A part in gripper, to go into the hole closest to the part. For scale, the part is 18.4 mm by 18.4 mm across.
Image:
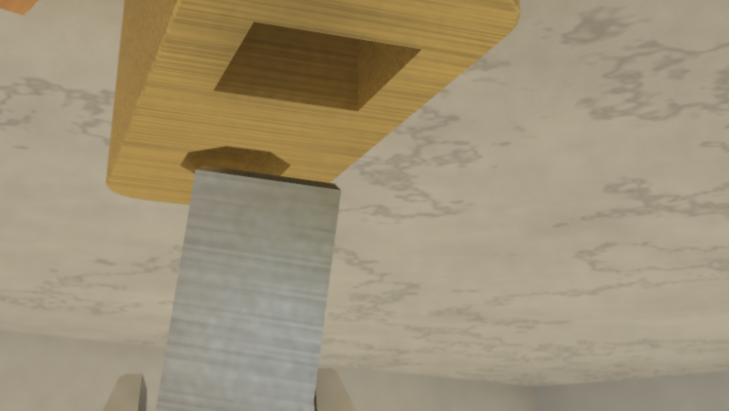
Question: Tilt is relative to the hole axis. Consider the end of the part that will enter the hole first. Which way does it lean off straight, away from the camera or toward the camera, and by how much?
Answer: Toward the camera, 9°
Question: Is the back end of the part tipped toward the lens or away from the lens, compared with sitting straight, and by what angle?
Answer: Away from the lens, 9°
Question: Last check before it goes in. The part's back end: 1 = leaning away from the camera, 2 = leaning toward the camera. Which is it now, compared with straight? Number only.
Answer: 1
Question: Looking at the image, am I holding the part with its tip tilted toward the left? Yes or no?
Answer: No
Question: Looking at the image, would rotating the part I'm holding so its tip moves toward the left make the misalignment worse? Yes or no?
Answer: No
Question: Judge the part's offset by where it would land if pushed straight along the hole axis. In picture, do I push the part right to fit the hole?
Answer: Yes
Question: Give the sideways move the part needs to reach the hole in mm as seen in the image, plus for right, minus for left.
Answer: +5.0 mm
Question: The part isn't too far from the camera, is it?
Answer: Yes, it is.
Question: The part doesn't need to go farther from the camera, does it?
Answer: No, it doesn't.
